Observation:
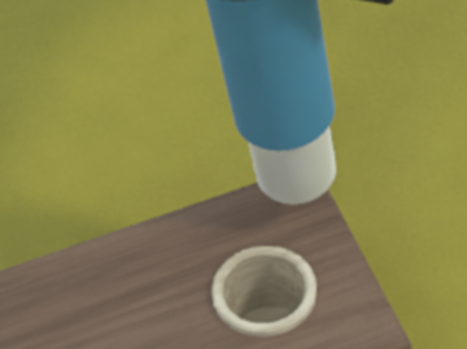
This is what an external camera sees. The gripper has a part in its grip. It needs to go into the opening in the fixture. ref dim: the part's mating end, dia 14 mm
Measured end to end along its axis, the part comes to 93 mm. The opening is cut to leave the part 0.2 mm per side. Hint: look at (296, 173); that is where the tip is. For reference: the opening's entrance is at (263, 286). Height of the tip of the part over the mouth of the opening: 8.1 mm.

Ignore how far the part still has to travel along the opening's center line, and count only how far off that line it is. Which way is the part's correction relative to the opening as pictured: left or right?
Left
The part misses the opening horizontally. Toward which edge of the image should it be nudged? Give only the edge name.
left
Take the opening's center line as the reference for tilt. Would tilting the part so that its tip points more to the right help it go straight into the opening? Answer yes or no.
no
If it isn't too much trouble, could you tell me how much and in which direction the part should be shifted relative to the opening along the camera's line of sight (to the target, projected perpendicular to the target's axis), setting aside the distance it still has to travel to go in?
17.7 mm toward the camera
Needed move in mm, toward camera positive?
17.7 mm
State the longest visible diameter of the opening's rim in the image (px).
83
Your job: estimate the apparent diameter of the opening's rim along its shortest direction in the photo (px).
68
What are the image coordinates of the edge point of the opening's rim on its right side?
(305, 282)
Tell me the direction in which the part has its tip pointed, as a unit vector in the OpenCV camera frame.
[0.06, 0.57, 0.82]
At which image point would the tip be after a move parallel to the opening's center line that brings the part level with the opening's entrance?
(298, 201)
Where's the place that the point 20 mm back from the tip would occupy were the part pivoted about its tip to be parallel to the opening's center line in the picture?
(290, 99)
